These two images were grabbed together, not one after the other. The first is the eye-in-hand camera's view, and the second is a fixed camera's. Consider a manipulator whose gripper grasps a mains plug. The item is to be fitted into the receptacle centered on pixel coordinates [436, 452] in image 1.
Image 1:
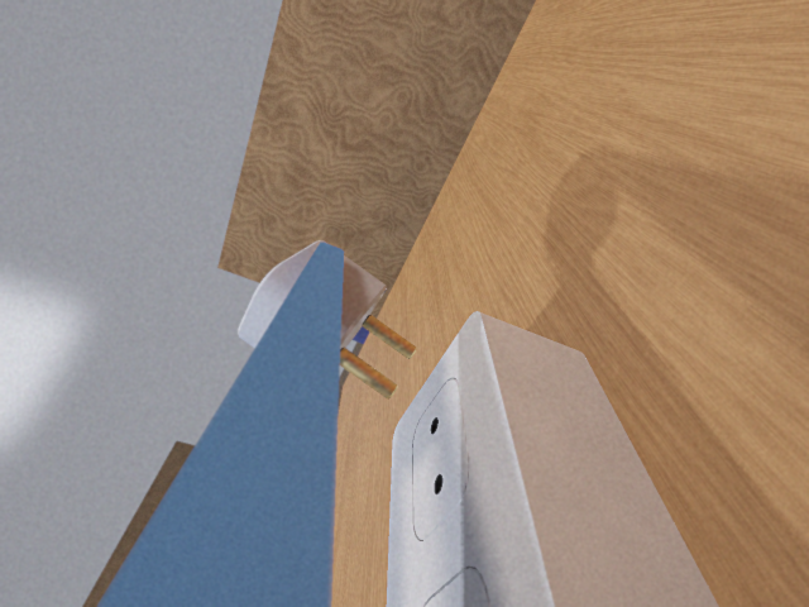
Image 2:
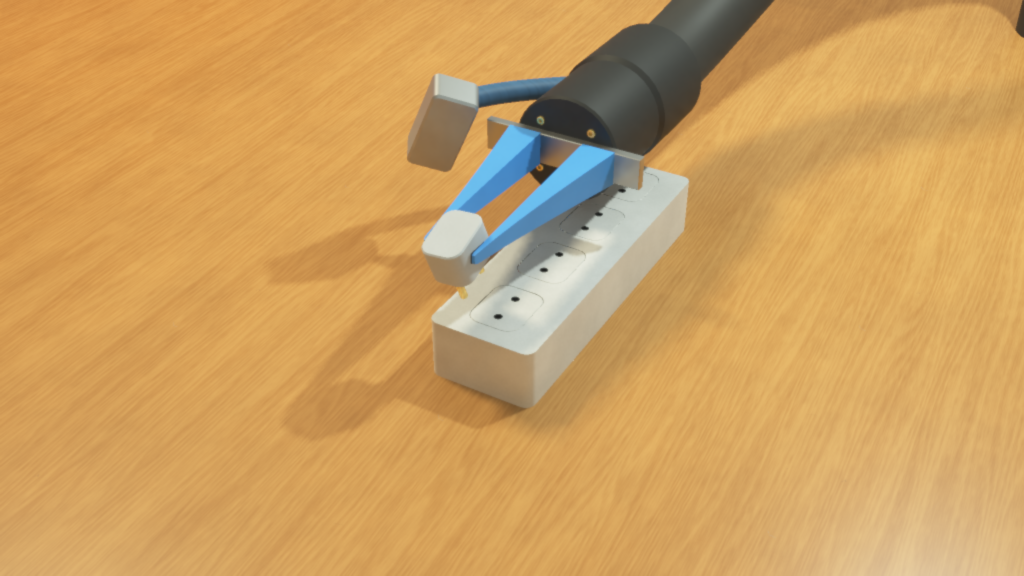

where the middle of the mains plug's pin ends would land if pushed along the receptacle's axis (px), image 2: [473, 309]
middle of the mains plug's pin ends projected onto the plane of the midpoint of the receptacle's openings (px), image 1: [459, 390]
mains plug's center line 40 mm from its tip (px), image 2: [451, 234]
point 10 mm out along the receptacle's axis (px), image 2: [506, 293]

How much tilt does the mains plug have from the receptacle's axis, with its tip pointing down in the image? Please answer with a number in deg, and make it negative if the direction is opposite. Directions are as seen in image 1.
17
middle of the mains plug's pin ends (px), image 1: [404, 372]
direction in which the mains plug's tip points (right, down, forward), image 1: [0.81, 0.58, 0.01]
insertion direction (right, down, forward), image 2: [0.00, 0.82, 0.58]
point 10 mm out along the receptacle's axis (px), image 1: [404, 443]
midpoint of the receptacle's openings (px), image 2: [506, 307]
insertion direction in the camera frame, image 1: [0.91, 0.35, 0.22]
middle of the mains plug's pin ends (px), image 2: [472, 284]
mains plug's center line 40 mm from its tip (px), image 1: [285, 287]

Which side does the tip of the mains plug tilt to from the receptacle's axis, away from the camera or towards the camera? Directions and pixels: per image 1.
towards

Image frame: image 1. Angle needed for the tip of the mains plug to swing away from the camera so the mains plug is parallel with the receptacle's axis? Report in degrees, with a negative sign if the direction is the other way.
8

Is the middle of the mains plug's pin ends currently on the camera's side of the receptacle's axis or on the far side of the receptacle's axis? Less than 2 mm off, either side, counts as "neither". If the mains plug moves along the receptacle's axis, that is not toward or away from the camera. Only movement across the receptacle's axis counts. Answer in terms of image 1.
camera's side

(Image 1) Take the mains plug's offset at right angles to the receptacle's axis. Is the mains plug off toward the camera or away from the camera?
toward the camera

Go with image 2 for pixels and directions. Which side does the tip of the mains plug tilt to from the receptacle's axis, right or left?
right

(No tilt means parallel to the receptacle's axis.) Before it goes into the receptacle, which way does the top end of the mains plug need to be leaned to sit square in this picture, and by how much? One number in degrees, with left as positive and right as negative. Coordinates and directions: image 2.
-15°
